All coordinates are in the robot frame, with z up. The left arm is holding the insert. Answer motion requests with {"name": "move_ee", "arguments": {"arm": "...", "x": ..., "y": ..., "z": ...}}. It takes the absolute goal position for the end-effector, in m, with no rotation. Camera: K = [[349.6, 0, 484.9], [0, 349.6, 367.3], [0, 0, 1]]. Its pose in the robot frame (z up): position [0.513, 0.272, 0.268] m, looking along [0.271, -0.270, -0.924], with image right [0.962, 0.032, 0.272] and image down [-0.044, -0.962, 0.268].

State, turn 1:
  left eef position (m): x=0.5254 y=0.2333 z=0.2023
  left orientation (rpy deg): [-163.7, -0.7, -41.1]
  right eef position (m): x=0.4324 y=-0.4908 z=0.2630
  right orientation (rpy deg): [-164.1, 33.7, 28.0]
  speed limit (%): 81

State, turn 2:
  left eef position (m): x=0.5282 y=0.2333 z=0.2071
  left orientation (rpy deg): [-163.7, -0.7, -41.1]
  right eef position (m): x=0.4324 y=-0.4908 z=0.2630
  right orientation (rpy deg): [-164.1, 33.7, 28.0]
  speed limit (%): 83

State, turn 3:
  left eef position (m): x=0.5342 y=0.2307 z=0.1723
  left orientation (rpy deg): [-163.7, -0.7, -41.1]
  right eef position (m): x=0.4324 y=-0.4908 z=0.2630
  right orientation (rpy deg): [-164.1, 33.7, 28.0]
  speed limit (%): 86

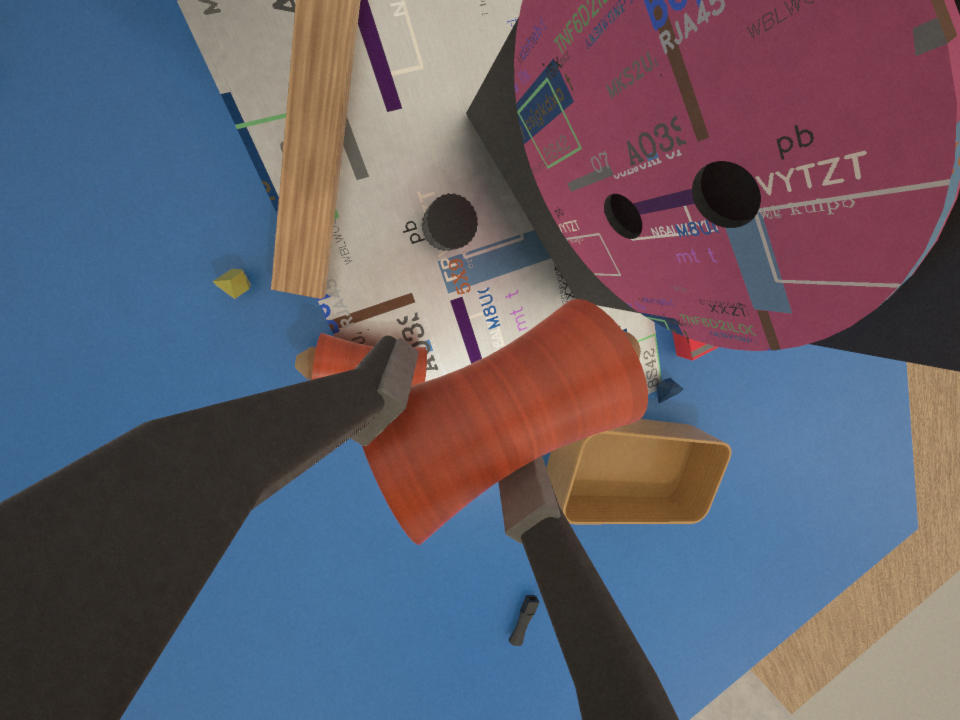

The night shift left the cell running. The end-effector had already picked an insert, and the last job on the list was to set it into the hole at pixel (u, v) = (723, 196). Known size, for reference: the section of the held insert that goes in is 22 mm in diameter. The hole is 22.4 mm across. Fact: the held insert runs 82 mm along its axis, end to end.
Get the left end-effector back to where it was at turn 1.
{"name": "move_ee", "arguments": {"arm": "left", "x": 0.5254, "y": 0.2333, "z": 0.2023}}
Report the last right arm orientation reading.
[-164.1, 33.7, 28.0]
